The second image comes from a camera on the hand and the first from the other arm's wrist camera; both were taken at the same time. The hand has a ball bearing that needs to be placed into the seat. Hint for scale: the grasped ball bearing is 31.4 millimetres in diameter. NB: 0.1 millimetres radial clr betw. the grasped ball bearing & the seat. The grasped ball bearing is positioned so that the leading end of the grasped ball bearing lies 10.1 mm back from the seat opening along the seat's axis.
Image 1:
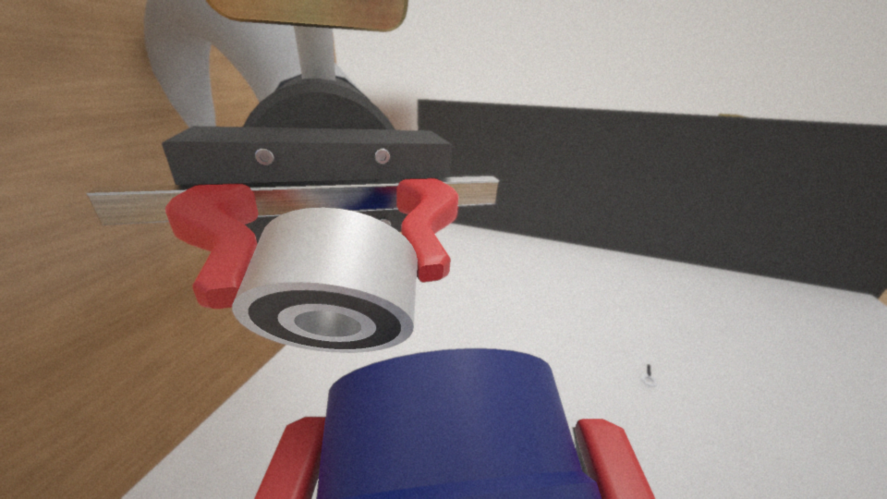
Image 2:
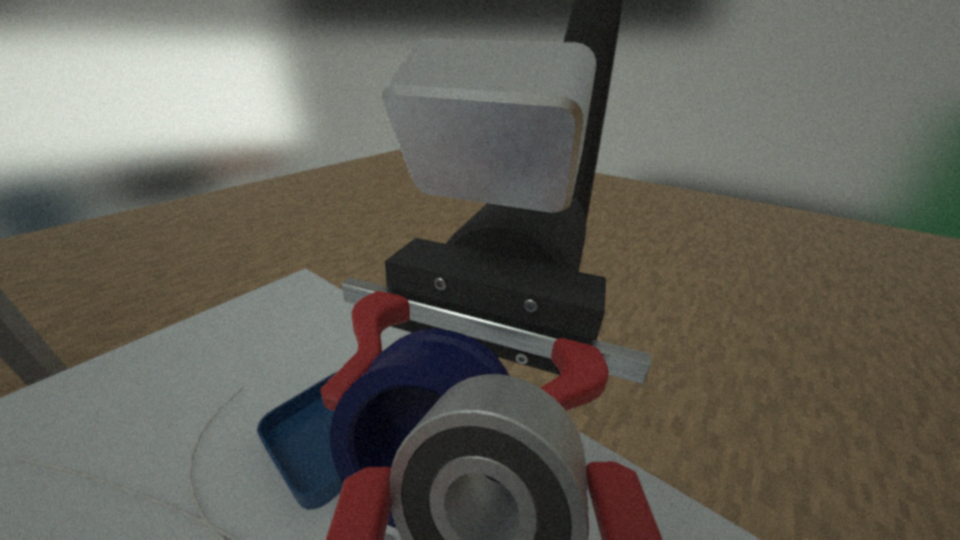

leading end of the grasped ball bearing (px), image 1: [328, 325]
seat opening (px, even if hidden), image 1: [442, 390]
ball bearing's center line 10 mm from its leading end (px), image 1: [338, 278]
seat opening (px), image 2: [413, 452]
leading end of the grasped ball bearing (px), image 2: [500, 454]
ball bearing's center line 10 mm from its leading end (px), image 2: [488, 489]
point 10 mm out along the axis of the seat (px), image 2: [396, 483]
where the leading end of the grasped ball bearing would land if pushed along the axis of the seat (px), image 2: [506, 424]
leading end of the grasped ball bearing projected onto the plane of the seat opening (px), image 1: [321, 381]

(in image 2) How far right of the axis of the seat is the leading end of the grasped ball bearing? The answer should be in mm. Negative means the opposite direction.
17.3

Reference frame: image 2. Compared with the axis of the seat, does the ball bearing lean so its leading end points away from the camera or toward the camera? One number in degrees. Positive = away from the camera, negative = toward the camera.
1.4

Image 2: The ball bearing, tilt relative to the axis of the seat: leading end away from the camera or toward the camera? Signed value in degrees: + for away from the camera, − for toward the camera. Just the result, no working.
1.4

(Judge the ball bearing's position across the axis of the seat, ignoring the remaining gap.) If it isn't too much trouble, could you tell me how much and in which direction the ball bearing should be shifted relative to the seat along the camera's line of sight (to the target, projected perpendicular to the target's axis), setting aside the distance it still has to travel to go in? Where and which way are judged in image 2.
16.3 mm away from the camera

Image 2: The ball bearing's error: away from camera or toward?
Toward the camera.

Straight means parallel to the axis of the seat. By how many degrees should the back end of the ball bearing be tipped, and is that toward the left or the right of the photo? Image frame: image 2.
5.7°, toward the right.

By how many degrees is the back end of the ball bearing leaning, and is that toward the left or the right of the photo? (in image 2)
5.7°, toward the left.

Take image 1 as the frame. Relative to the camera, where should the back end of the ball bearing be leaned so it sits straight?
Away from the camera

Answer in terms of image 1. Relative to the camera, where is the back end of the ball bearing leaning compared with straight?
Toward the camera
